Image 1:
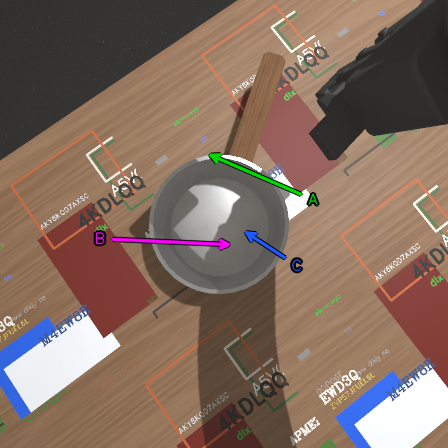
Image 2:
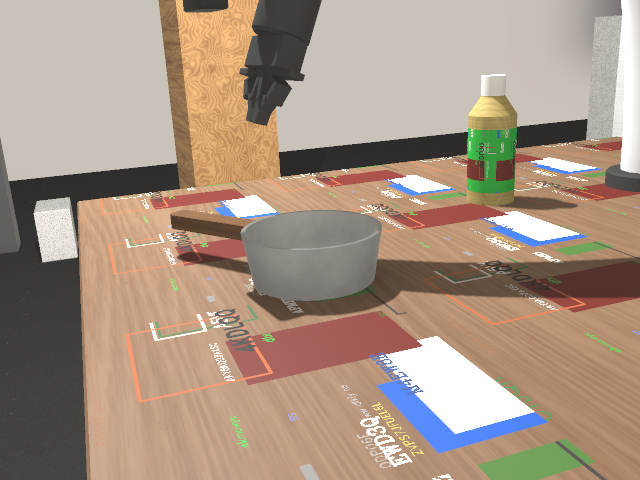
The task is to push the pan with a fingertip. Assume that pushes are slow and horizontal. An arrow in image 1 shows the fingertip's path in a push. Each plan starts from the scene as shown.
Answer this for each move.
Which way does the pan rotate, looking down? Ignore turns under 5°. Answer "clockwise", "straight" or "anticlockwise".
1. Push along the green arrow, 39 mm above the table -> anticlockwise
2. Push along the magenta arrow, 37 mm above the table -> anticlockwise
